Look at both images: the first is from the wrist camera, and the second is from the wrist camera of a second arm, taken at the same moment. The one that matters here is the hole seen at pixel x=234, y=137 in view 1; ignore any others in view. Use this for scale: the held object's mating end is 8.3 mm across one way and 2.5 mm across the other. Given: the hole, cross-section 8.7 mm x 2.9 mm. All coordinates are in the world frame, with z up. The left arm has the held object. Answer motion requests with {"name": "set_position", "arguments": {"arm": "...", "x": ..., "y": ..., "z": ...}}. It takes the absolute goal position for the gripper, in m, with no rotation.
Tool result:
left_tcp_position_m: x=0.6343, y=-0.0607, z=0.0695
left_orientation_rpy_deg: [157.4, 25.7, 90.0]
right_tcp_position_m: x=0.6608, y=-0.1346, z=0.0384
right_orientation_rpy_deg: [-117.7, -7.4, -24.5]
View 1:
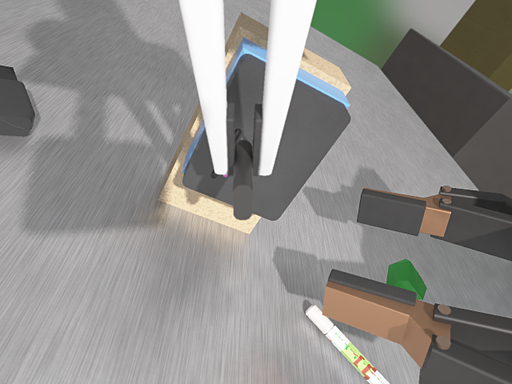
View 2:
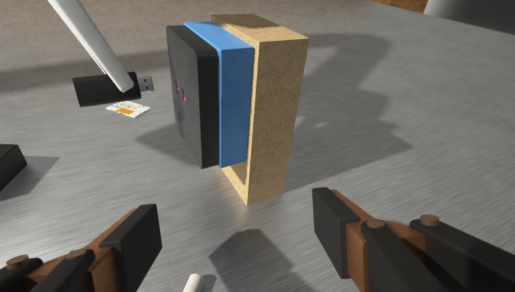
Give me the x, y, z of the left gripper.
x=0.6343, y=-0.0607, z=0.0695
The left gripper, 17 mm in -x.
{"name": "set_position", "arguments": {"arm": "left", "x": 0.6173, "y": -0.0607, "z": 0.0695}}
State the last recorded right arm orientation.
[-117.7, -7.4, -24.5]
